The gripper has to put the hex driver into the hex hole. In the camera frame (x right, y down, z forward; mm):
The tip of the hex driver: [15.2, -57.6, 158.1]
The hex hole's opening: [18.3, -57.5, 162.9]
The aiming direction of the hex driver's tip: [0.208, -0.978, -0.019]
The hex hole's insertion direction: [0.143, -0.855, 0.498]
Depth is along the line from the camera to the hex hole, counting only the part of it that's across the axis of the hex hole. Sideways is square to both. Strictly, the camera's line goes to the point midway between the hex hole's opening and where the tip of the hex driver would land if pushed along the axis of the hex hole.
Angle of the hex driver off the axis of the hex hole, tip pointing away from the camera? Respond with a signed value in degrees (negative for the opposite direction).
-30.8
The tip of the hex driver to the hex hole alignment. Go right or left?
Right
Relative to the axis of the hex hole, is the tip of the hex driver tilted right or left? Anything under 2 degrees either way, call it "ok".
Right
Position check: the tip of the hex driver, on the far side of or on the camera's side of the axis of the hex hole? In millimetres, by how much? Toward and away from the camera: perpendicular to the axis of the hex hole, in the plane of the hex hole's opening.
Camera's side, 4.2 mm
